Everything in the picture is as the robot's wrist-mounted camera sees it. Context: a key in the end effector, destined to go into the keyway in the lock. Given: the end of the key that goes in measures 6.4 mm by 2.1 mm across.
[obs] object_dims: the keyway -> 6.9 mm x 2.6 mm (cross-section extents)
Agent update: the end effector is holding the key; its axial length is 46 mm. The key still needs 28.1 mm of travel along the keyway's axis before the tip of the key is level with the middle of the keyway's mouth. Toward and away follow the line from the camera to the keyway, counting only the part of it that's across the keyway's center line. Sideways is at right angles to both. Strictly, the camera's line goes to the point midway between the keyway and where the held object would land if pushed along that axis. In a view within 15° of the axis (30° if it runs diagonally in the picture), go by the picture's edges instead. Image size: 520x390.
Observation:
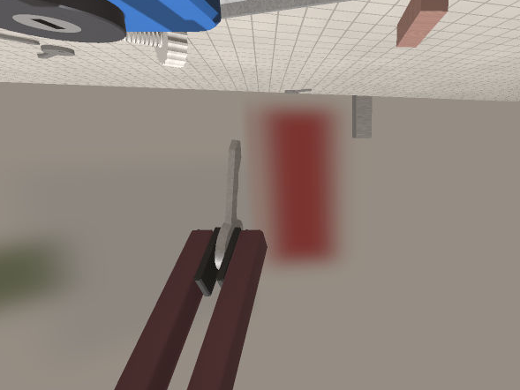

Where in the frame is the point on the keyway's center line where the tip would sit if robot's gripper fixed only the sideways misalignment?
(72, 140)
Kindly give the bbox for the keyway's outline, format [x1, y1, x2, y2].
[29, 18, 66, 28]
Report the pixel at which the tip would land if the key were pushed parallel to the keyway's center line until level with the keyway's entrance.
(228, 47)
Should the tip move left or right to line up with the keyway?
left
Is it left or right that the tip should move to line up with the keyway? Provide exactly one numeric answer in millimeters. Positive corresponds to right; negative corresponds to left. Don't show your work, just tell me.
-41.9
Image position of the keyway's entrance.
(48, 24)
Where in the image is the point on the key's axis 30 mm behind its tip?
(231, 226)
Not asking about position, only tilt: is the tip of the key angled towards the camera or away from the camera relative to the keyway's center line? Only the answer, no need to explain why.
towards
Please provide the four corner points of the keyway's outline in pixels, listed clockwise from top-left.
(29, 18), (40, 18), (66, 28), (56, 28)
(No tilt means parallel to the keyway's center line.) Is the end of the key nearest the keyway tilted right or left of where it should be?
right
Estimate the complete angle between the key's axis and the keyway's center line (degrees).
8.3 deg
